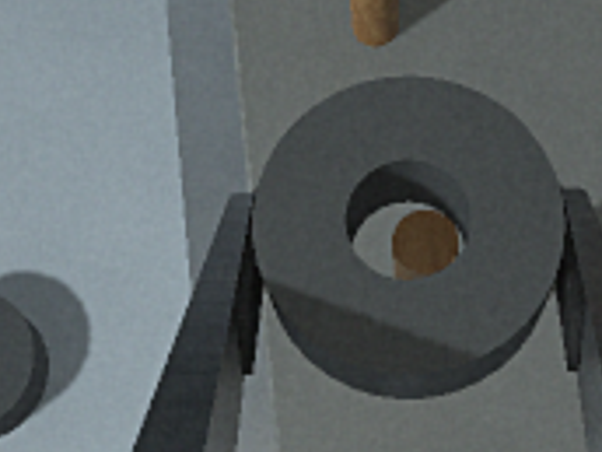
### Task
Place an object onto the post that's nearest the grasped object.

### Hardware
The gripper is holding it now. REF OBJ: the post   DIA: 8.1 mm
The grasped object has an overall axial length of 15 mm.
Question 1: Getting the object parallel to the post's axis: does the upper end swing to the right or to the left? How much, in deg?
0 degrees
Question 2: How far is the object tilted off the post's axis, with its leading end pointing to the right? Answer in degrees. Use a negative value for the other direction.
0
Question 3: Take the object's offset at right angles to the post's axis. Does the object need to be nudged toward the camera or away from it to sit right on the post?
Away from it
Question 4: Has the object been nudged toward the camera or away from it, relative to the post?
Toward it
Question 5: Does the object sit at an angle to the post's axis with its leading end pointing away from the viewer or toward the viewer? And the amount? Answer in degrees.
0 degrees
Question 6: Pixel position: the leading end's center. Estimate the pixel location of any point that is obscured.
[408, 256]
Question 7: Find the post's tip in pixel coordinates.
[425, 241]
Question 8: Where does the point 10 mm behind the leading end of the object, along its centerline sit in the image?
[408, 231]
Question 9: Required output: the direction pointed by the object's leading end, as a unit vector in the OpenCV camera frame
[0.02, 0.35, 0.94]
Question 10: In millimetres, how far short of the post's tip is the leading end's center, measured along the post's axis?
2 mm
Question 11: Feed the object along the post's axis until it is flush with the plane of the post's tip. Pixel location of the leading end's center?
[408, 261]
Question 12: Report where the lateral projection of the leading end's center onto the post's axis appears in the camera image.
[425, 236]
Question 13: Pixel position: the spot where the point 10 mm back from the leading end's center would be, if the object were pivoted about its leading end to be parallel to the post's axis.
[407, 231]
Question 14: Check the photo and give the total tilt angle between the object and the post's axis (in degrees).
0
